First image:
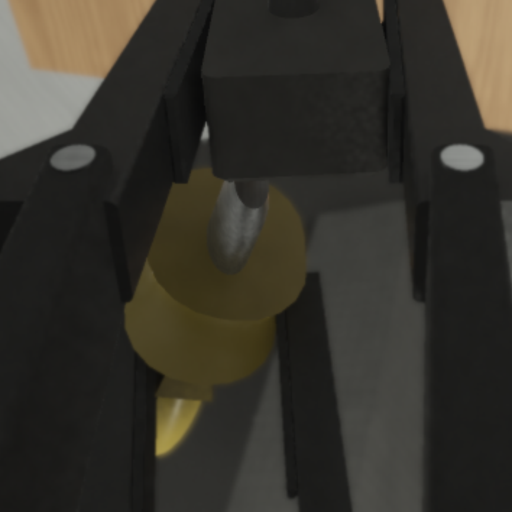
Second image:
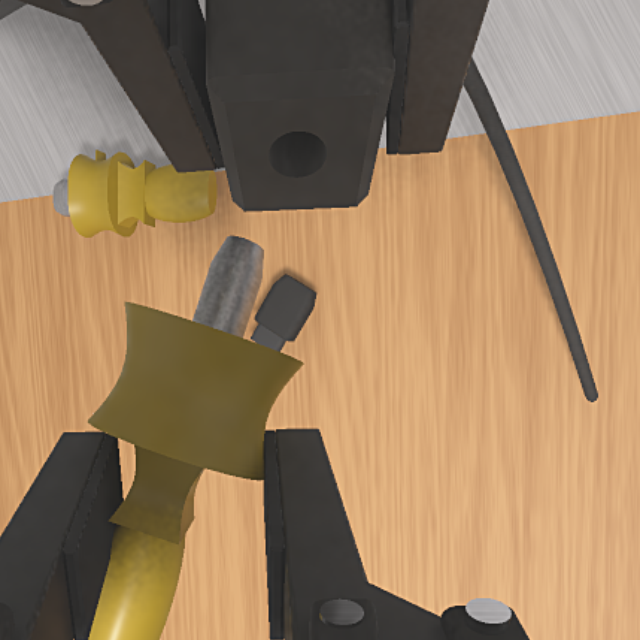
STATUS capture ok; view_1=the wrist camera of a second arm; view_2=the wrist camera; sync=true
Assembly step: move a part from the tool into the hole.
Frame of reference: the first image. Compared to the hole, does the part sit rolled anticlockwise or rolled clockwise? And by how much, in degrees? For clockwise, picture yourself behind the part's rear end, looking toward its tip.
3.6° clockwise

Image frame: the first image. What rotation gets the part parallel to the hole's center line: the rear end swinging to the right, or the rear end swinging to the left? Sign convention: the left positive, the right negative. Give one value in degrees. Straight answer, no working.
-19.5

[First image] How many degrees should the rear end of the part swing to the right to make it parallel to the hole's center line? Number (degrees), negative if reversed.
19.5

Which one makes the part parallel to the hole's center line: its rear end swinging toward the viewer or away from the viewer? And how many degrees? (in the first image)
8.1° toward

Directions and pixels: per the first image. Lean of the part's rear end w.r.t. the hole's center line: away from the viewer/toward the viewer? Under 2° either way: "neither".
Away

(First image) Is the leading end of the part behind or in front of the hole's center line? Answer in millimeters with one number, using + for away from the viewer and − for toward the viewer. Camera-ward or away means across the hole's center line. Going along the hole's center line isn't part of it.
-0.1
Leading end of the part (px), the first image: [251, 182]
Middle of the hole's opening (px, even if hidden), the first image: [297, 110]
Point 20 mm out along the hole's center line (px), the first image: [301, 203]
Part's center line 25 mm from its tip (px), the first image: [215, 272]
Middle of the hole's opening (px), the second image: [297, 155]
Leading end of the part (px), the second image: [245, 245]
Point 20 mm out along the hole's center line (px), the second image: [299, 280]
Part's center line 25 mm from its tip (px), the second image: [196, 394]
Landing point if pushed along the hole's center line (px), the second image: [244, 157]
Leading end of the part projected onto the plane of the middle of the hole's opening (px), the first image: [246, 114]

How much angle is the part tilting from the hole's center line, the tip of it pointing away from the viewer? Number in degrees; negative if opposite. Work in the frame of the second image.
-7.6

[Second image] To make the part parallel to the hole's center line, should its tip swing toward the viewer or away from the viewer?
Away
